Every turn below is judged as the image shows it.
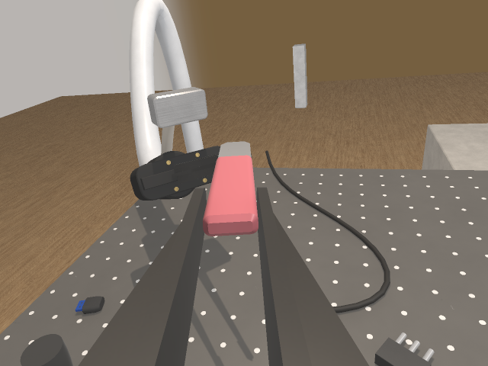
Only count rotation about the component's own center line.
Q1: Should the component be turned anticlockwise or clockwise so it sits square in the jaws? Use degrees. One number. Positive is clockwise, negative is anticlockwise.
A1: +3
